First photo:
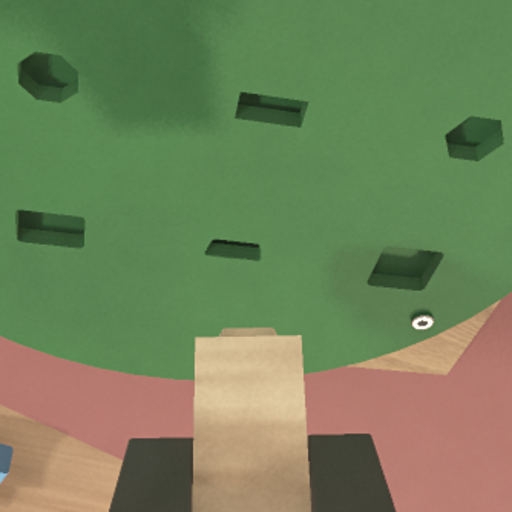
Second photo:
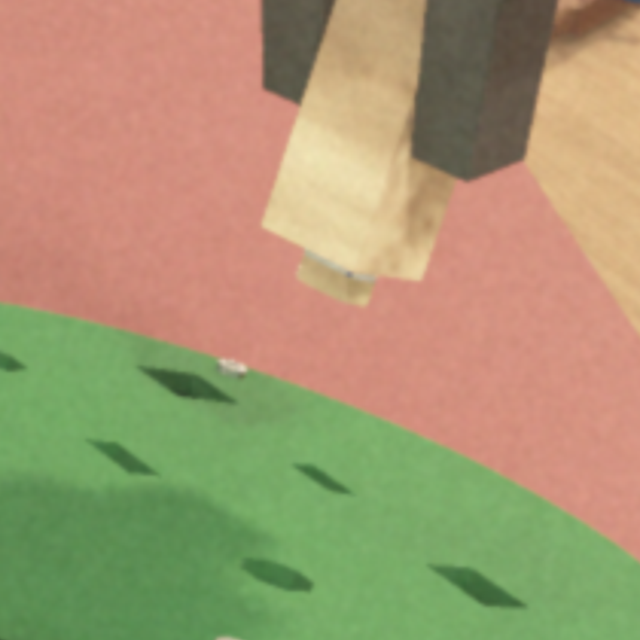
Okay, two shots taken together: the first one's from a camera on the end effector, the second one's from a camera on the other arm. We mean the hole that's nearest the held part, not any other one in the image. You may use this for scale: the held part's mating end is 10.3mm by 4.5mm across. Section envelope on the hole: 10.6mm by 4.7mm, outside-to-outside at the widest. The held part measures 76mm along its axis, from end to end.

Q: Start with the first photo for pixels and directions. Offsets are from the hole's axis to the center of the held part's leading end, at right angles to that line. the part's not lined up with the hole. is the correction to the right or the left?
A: to the left
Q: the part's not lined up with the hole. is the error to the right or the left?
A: to the right
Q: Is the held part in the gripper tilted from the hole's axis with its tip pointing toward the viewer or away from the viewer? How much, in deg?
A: 0°
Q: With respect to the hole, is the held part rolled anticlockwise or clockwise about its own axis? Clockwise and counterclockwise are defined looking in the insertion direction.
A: Anticlockwise
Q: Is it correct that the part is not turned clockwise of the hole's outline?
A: Yes
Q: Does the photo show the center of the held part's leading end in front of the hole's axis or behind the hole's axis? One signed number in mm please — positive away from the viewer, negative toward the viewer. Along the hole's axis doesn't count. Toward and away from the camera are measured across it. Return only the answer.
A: -9
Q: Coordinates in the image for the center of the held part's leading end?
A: (248, 335)
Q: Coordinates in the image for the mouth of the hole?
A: (234, 250)
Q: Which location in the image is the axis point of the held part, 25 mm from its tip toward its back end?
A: (251, 477)
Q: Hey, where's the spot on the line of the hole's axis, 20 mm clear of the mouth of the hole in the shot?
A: (235, 340)
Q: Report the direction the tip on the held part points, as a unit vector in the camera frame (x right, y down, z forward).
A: [-0.03, -0.86, 0.50]
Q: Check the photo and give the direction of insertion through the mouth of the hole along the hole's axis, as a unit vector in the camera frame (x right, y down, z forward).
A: [-0.03, -0.86, 0.50]
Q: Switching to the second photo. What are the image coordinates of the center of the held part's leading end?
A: (328, 291)
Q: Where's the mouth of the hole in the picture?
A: (321, 478)
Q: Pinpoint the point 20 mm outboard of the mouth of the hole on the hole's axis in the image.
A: (370, 341)
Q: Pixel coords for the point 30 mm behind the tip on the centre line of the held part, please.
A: (406, 66)
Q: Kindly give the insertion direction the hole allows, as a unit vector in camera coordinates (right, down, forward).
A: [-0.34, 0.90, 0.28]
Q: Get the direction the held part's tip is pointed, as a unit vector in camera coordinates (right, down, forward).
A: [-0.34, 0.90, 0.28]
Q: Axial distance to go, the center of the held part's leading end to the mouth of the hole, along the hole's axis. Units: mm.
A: 26 mm
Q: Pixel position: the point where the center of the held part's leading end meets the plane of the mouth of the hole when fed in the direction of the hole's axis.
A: (266, 471)
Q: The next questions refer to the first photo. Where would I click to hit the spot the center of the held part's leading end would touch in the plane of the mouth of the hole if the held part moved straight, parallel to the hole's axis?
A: (245, 215)
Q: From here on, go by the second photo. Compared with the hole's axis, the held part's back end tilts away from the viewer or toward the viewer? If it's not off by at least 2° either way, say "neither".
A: neither
